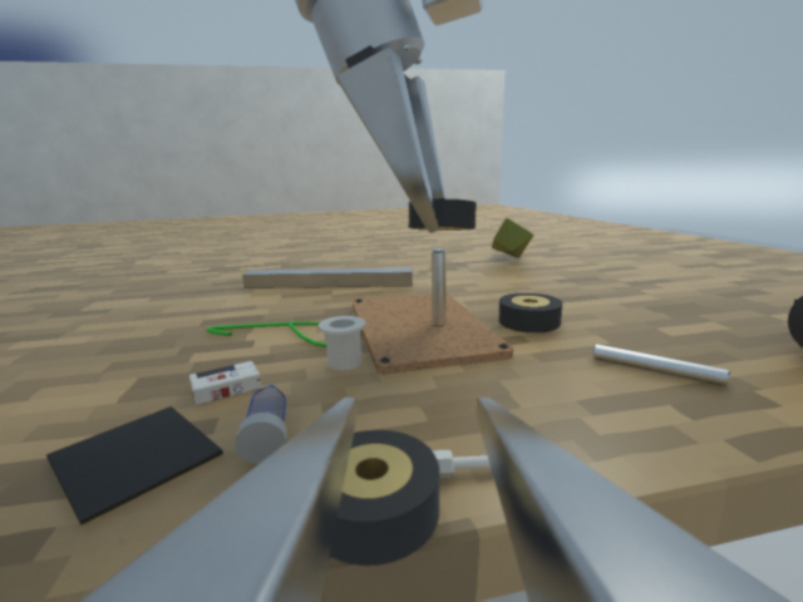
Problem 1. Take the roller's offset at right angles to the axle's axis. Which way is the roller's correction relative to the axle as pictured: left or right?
Left
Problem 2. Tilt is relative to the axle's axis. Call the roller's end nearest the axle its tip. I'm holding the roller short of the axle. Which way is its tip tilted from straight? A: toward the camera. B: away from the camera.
A
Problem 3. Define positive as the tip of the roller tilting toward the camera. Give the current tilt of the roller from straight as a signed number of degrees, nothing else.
11
